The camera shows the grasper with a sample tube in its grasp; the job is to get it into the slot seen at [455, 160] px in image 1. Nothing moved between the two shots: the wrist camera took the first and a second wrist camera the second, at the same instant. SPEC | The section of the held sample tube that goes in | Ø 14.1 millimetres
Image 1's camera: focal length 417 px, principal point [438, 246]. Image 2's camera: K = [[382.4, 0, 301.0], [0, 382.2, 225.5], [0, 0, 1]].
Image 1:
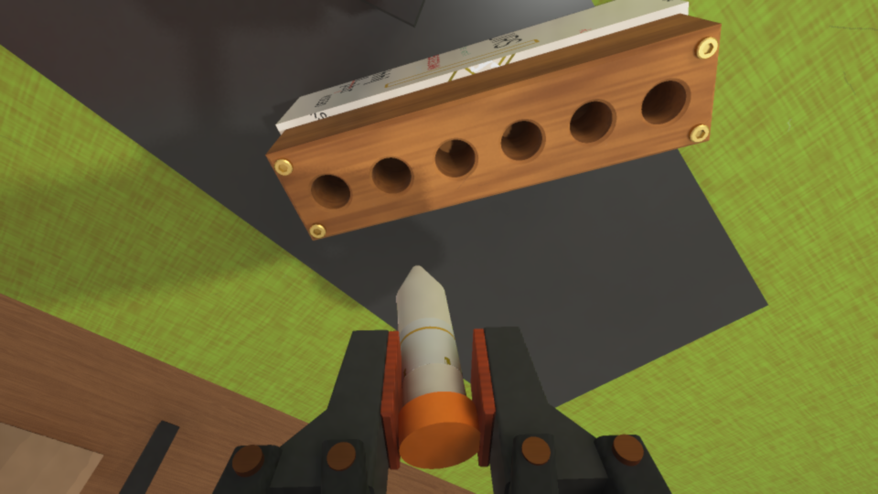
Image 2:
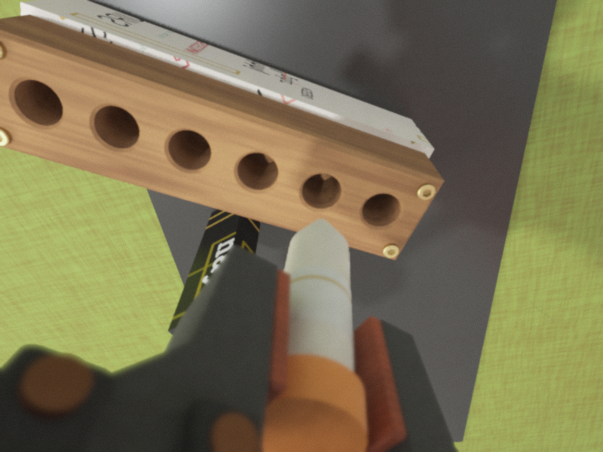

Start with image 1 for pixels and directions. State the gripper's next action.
Tilt the sample tube's tail end 6° to the left, pivoting on its tip. Shift the sample tube 14.6 mm to the right and 16.8 mm nearer to the camera. Then push it straight in.
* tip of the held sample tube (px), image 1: [417, 270]
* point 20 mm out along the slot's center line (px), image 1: [458, 184]
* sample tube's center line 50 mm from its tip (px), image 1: [436, 412]
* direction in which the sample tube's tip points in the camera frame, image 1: [-0.13, -0.57, 0.81]
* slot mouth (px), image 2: [257, 173]
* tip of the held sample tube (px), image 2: [321, 224]
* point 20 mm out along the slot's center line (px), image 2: [251, 199]
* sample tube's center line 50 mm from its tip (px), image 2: [307, 388]
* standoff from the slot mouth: 44.4 mm
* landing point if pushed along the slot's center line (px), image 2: [315, 157]
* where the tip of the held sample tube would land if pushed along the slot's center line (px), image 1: [419, 200]
